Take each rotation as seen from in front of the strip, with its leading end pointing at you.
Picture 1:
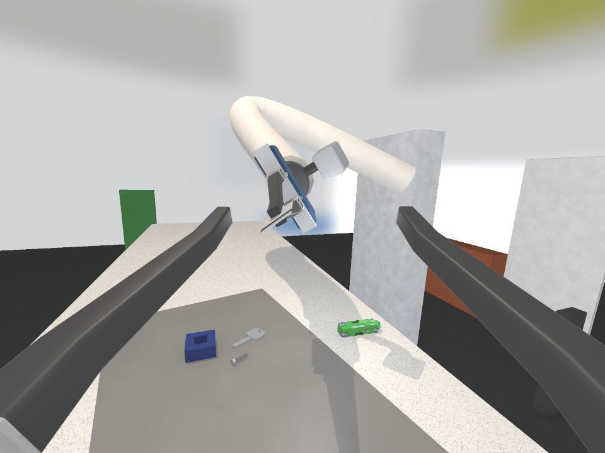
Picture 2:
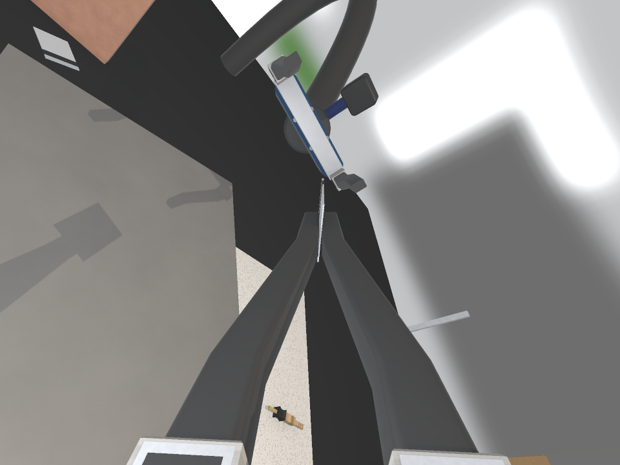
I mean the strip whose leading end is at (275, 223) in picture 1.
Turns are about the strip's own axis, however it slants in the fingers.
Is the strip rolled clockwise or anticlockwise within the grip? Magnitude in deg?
5° anticlockwise
